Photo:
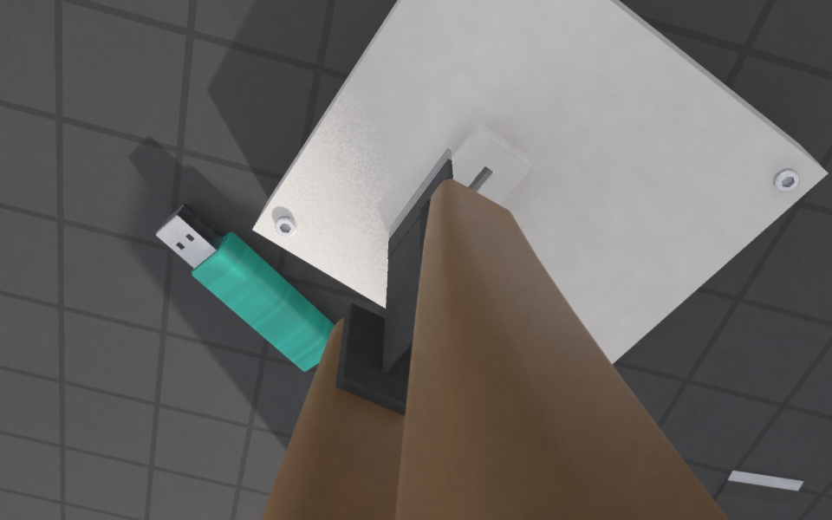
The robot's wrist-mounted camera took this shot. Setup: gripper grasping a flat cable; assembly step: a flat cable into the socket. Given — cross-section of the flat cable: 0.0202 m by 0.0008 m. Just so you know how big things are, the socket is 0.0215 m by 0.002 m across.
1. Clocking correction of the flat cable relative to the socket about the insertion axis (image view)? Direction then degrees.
CW 2 deg

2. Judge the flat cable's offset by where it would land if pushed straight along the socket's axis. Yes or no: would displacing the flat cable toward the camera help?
No

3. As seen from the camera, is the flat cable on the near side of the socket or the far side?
near

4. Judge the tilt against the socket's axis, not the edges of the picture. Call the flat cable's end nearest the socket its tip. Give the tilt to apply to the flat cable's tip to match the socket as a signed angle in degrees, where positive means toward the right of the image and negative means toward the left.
+4°

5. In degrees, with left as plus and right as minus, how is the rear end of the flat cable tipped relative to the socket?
-4°

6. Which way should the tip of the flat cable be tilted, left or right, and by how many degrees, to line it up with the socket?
Right, 4 degrees

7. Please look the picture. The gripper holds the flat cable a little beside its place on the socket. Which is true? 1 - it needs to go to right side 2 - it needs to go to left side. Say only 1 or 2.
1

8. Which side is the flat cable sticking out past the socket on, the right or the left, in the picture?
left

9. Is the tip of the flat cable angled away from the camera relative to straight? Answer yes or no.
no

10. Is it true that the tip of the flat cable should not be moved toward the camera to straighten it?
Yes

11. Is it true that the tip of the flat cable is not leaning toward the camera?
No
